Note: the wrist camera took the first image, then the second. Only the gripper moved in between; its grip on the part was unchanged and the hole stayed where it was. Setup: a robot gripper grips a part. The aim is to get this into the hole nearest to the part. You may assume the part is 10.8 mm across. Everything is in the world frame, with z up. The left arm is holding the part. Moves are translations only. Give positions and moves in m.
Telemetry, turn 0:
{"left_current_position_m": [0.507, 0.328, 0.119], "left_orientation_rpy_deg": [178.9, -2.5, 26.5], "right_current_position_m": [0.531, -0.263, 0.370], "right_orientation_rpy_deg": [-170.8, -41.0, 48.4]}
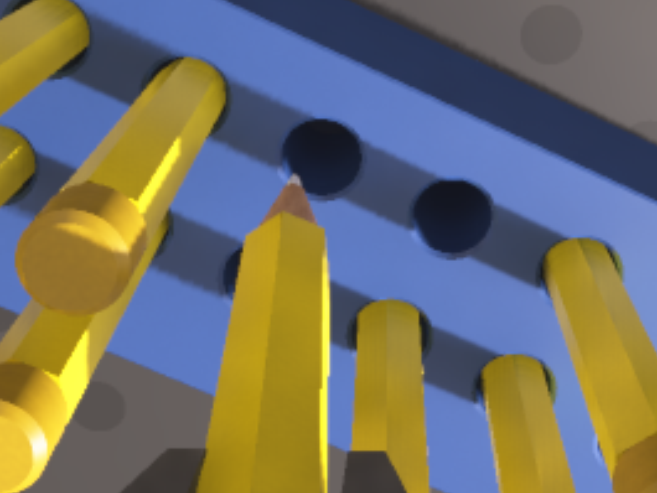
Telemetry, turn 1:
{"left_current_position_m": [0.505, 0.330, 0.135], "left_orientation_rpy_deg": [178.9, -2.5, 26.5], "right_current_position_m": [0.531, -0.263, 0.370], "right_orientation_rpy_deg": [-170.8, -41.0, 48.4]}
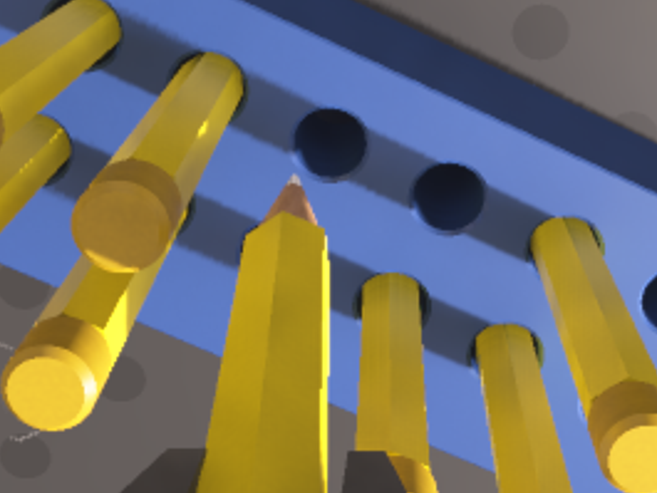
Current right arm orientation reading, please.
[-170.8, -41.0, 48.4]
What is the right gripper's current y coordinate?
-0.263
